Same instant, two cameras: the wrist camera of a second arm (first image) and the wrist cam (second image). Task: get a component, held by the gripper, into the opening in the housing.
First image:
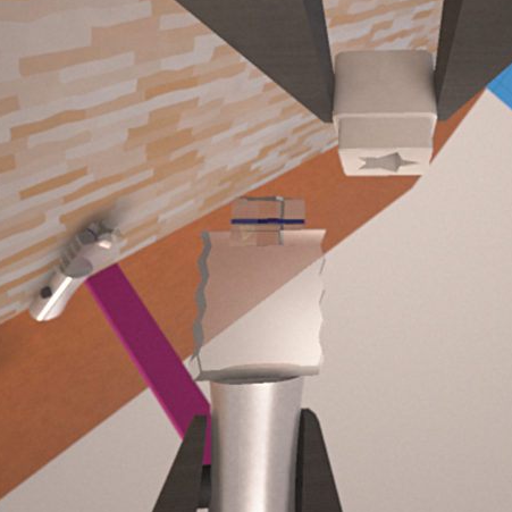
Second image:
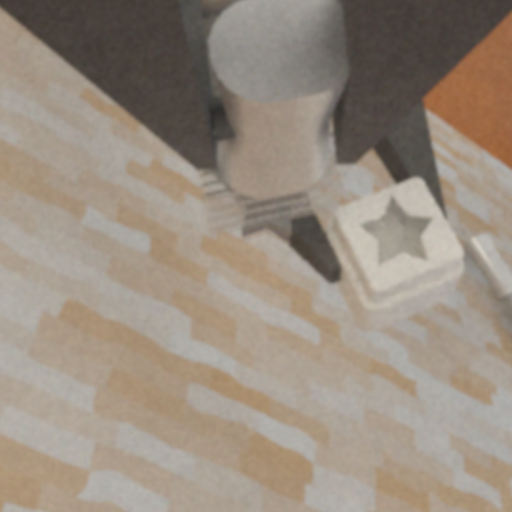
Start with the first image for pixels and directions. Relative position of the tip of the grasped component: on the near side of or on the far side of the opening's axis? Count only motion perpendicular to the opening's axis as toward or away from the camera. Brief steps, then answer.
The first image: leading end at [267, 198], opening at [385, 163]
The second image: leading end at [267, 213], opening at [398, 232]
Let g be the gap along the axis, d the offset away from the first image's camera, and s the offset to the right in the first image
s ≈ -27.5 mm
In the first image it looks 7.4 mm out along the axis: 0.95 g + 0.3 d + 0.04 s = 7.4
In the second image it looks -4.2 mm out along the axis: 0.41 g - 0.75 d + 0.52 s = -4.2
Solving: g = 11.3 mm, d = -7.3 mm
Answer: near side

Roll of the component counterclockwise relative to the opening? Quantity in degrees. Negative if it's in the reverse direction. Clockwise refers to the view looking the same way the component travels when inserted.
-9

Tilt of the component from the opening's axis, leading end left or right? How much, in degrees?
left, 1°

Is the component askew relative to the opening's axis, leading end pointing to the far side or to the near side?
near side
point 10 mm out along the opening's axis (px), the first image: [386, 203]
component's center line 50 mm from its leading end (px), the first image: [254, 462]
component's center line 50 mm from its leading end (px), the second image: [277, 115]
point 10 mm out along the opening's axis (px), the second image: [403, 213]
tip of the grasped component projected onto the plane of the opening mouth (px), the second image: [269, 234]
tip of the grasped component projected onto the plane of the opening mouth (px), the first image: [271, 151]

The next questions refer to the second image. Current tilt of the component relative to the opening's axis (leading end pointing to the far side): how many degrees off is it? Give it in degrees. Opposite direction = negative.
7

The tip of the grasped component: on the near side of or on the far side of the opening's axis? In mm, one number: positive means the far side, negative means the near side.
-4.3

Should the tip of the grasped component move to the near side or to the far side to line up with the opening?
far side
